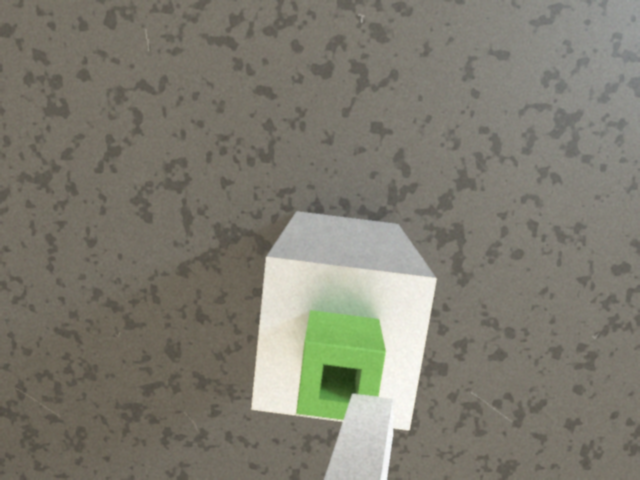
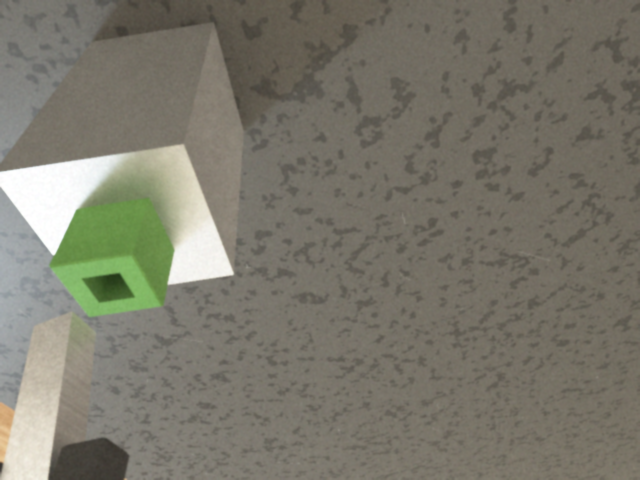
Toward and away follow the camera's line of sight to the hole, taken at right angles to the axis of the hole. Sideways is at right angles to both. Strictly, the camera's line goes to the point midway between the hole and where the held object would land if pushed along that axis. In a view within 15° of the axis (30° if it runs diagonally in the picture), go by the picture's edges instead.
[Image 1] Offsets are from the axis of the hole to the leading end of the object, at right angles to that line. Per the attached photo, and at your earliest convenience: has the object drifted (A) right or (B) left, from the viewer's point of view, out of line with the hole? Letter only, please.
A
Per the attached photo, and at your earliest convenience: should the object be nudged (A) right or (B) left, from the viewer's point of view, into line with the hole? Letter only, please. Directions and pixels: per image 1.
B
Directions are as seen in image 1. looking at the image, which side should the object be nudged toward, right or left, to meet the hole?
left
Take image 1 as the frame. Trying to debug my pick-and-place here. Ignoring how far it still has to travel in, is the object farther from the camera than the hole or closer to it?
Farther
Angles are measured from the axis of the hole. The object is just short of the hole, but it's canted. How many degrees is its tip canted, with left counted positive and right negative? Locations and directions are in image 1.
-11°
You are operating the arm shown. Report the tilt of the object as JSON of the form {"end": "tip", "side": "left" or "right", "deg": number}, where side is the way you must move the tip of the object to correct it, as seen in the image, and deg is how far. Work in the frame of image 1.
{"end": "tip", "side": "left", "deg": 11}
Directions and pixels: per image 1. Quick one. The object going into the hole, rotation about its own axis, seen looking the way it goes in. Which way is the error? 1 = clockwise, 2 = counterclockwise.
2
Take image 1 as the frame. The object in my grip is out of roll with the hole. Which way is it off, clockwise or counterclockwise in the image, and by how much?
Counterclockwise, by 7°.
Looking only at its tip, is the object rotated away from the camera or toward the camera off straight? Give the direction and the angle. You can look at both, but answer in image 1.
Away from the camera, 2°
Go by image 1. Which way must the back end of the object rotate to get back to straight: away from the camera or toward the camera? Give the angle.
Away from the camera, 2°
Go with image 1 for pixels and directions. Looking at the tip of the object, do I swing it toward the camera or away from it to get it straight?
Toward
